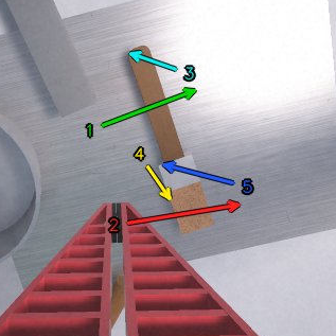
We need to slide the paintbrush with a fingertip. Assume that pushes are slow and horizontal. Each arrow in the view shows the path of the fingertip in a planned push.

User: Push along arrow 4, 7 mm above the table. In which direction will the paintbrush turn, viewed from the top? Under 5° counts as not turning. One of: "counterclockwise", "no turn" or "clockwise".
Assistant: no turn
